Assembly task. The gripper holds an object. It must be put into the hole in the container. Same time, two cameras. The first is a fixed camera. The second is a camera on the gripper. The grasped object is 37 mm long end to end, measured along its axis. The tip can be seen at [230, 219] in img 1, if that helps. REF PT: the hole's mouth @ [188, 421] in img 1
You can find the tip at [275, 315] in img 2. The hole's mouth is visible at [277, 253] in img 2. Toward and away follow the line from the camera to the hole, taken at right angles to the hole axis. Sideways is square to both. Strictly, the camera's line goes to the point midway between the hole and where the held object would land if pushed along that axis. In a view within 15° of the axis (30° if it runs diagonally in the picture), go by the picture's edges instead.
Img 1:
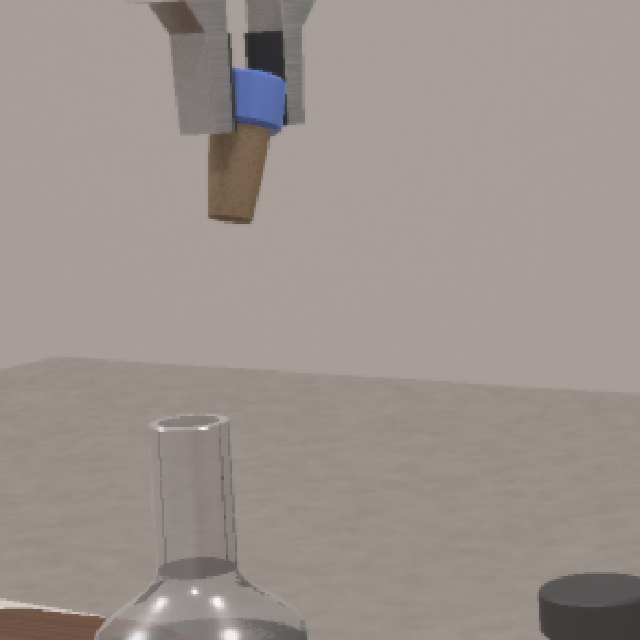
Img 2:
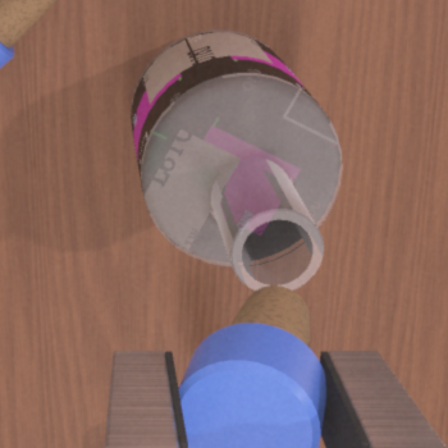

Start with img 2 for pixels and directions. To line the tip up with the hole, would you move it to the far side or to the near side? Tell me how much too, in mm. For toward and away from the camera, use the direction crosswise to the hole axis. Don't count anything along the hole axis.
12.8 mm to the far side

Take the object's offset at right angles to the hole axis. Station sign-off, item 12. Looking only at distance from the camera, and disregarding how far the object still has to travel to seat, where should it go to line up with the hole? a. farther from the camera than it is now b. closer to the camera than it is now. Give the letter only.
a

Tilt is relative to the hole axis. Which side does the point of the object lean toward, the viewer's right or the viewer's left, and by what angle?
The viewer's right, 16°

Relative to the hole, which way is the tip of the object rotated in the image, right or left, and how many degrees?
Right, 16 degrees

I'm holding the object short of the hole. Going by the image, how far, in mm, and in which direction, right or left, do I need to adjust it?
5.0 mm, right

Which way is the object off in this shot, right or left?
It's off to the left.
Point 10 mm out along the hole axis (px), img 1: [186, 382]
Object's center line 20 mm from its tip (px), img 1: [238, 142]
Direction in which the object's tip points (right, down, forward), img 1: [-0.10, 0.96, -0.25]
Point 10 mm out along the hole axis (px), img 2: [285, 271]
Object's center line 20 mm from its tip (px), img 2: [260, 370]
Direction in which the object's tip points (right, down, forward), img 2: [0.29, -0.40, 0.87]
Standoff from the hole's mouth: 50.4 mm
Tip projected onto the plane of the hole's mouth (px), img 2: [235, 213]
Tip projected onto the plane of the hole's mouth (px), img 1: [241, 416]

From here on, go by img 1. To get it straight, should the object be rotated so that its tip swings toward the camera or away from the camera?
Away from the camera

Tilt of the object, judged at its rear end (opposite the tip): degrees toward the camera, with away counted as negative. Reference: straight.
-14°

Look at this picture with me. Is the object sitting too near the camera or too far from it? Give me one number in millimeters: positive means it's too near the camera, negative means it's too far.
-2.4 mm

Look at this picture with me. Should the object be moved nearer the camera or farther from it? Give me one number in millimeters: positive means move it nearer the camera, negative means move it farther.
+2.4 mm
